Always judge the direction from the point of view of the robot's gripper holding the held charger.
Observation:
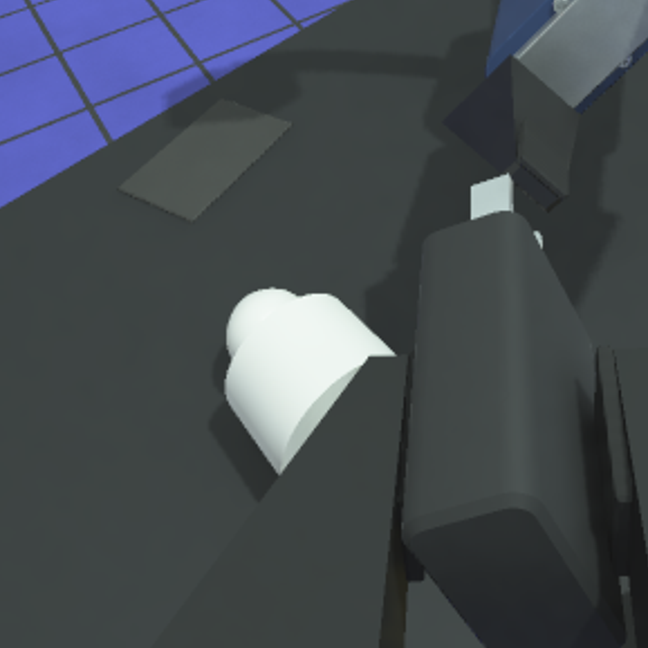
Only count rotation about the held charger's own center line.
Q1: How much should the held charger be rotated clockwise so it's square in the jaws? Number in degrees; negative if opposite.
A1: 21.1
